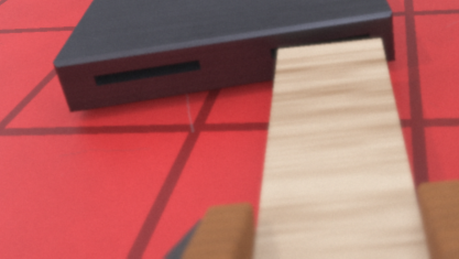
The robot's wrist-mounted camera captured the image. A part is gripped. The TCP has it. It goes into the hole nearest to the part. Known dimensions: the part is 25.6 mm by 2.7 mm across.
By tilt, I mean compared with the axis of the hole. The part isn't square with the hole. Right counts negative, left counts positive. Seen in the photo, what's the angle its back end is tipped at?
5°

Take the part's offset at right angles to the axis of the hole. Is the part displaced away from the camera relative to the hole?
No

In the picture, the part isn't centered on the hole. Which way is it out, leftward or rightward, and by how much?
Rightward, 2.2 mm

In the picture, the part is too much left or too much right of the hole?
Too much right
